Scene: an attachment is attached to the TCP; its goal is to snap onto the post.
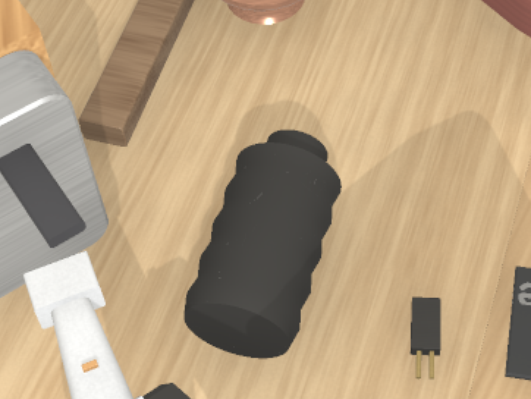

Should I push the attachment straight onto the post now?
No. Tilt the attachment's tail end 12° right, pivoting on its leading end. Move the attachment 6.1 mm right and 8.5 mm to the near side. Then guide it straight on.
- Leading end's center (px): (58, 271)
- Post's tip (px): (67, 234)
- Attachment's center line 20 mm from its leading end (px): (83, 344)
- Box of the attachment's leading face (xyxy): [22, 249, 93, 293]
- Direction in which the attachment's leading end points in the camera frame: [-0.42, -0.72, 0.55]
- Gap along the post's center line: 1.6 mm
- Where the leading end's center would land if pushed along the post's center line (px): (55, 266)
